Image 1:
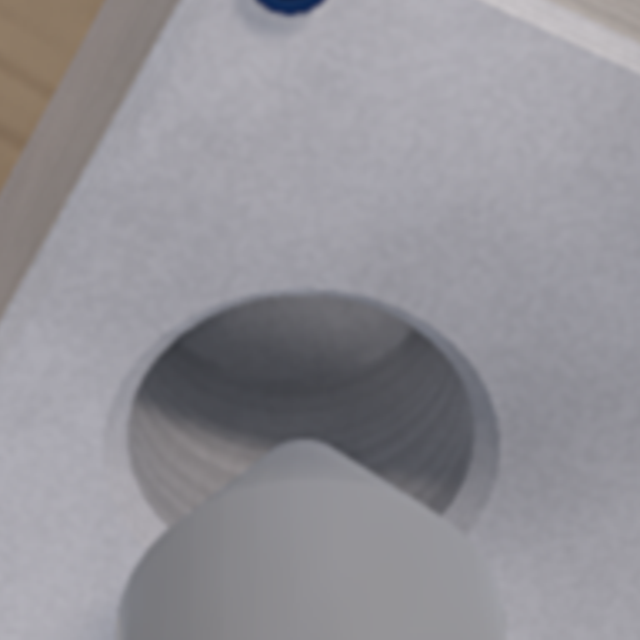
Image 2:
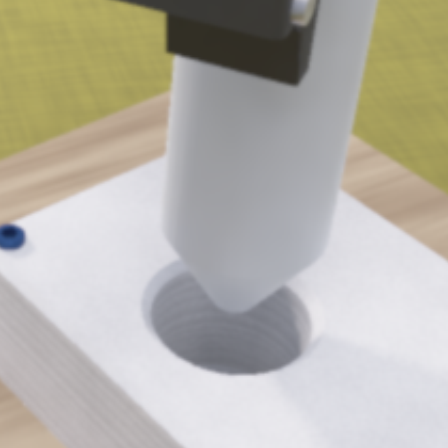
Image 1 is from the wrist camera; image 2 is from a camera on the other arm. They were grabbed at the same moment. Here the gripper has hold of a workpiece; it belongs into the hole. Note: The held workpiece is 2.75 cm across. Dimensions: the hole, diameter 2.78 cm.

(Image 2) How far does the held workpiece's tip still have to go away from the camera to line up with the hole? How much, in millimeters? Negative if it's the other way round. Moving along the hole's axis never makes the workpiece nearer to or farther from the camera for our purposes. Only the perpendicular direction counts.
0
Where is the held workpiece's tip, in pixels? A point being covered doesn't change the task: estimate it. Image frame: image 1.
[303, 476]
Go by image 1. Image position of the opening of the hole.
[301, 454]
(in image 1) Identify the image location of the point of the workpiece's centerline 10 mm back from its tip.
[307, 568]
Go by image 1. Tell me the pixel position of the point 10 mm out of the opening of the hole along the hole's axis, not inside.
[305, 543]
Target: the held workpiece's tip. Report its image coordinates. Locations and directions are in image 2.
[233, 298]
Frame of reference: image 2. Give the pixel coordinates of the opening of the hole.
[232, 310]
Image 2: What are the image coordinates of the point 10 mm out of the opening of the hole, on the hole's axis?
[238, 266]
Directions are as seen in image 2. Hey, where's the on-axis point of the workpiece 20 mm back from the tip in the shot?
[246, 206]
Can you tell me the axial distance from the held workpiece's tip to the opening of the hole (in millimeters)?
3 mm
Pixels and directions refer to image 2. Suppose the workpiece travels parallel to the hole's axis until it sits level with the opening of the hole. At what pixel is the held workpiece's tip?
[231, 310]
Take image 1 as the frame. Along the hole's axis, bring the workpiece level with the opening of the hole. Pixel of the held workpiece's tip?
[301, 453]
